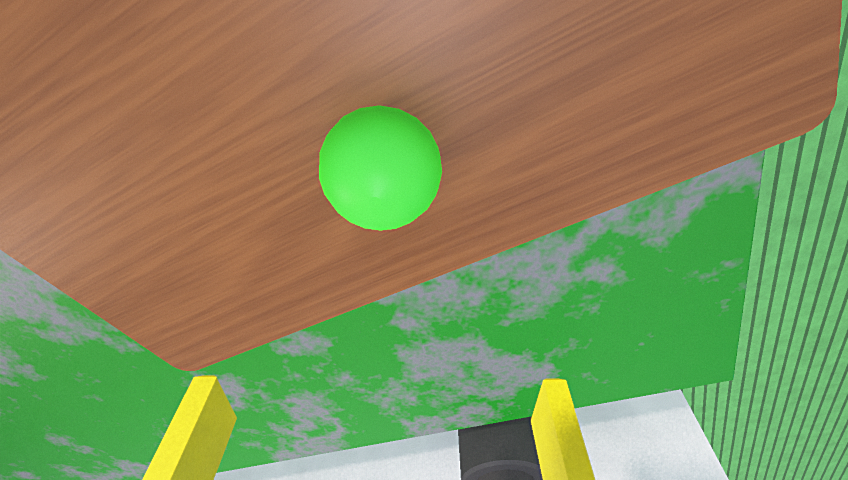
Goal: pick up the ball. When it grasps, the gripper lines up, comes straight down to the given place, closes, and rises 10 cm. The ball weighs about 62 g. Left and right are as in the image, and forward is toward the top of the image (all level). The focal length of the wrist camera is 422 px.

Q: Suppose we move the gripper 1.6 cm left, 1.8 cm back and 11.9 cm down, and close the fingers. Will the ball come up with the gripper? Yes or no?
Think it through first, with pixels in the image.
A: Open fingertips: [296, 198] and [449, 199]
Their height above the table: 3.2 cm
Way in: clear.
The fingers overlap it by 2.6 cm from their tips.
Width at the pads: 5.5 cm
Once gripped, the pads press on it about 15° from head-on.
Weight: about 62 g
Center of mass: [381, 169], 1.5 cm horizontally from the middle of where it's gripped
The pads can hold that.
Answer: Yes

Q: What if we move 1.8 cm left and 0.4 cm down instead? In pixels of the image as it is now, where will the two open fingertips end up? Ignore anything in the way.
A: [165, 381] and [463, 383]

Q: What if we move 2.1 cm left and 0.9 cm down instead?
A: [163, 361] and [449, 364]

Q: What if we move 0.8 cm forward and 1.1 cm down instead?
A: [237, 337] and [531, 339]
